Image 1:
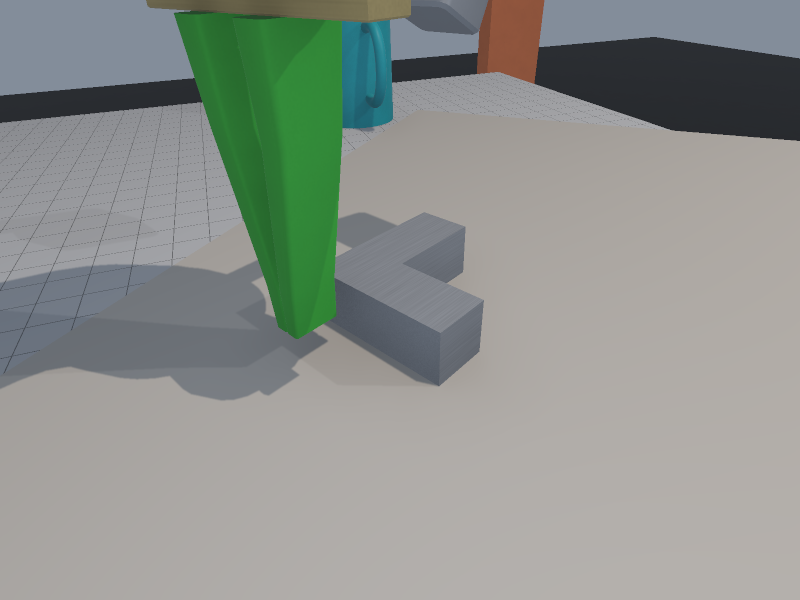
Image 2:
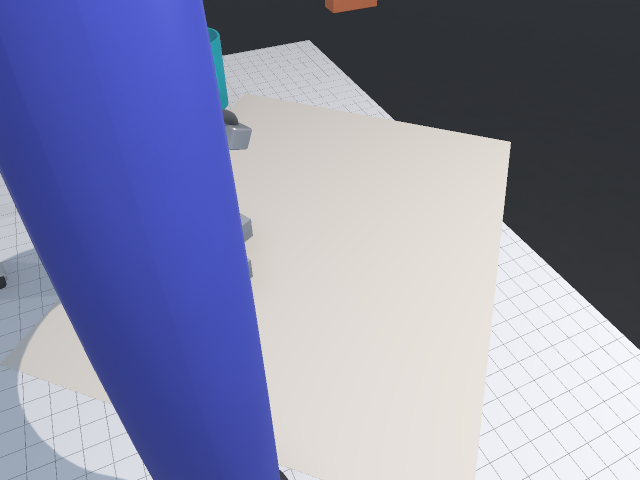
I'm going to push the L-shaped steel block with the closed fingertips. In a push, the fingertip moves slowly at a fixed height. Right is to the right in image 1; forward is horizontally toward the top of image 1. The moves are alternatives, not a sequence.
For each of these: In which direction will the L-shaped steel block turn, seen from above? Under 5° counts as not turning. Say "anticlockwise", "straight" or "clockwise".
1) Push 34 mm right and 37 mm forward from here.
clockwise
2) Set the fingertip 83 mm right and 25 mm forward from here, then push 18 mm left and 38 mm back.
clockwise
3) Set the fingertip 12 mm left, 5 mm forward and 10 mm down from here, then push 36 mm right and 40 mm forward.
clockwise
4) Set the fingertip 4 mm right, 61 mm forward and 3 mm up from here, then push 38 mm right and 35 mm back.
straight
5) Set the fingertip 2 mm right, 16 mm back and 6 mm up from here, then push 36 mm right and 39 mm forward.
straight
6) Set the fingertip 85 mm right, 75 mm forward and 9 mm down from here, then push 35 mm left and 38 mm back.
straight
